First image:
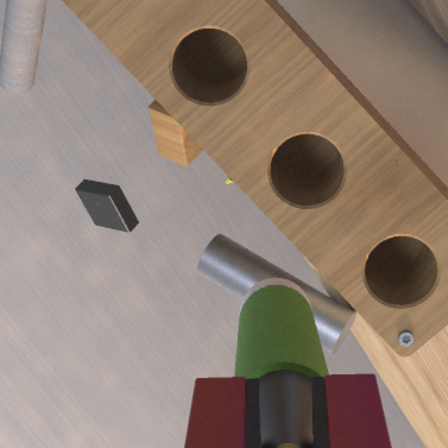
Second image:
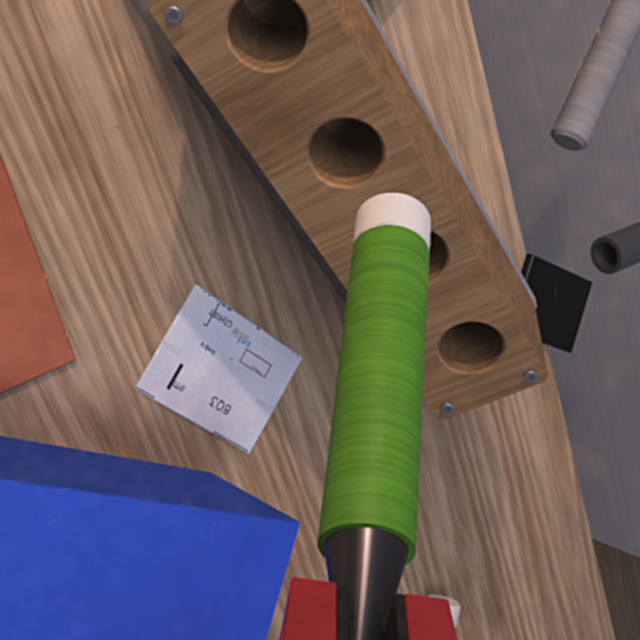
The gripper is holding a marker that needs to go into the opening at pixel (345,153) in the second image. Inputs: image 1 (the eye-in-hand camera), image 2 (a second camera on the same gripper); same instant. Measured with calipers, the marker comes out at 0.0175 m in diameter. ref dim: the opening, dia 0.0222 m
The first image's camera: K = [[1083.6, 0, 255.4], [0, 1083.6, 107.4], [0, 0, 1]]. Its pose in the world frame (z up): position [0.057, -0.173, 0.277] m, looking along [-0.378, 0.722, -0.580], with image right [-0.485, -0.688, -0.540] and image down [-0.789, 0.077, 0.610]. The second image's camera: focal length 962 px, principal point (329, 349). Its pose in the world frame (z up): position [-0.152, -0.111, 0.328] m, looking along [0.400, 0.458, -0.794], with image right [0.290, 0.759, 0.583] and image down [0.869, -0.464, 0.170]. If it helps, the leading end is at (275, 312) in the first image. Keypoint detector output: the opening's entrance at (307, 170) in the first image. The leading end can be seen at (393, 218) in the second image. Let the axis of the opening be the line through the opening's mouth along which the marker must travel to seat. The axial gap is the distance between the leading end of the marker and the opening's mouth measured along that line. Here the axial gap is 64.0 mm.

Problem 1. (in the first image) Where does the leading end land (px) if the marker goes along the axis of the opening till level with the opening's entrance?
(274, 232)
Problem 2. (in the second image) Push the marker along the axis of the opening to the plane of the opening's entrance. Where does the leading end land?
(392, 101)
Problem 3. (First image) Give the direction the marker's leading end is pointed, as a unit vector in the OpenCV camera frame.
[0.00, 0.00, 1.00]
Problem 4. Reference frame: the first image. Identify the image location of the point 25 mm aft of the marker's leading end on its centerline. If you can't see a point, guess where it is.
(277, 334)
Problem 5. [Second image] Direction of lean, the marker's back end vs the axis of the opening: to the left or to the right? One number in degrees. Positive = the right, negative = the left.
-3
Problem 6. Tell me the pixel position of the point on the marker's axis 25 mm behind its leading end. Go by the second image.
(387, 295)
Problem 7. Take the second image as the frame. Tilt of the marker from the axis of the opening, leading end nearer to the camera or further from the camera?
Nearer
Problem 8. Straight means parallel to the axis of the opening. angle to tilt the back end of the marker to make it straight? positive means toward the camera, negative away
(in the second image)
+11°
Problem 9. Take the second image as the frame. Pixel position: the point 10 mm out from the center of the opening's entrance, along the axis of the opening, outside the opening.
(344, 170)
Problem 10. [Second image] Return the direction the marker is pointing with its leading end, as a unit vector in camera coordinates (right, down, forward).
[0.10, -0.76, 0.64]
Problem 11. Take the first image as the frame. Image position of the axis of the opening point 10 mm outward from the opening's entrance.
(308, 179)
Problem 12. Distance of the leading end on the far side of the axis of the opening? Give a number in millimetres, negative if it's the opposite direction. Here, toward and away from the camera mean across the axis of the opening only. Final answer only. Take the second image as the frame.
-17
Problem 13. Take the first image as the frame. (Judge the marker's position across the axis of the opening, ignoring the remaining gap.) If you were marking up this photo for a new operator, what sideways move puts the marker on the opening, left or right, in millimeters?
Right, 11 mm
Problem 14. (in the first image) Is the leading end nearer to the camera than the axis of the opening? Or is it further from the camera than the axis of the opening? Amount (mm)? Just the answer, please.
19 mm further
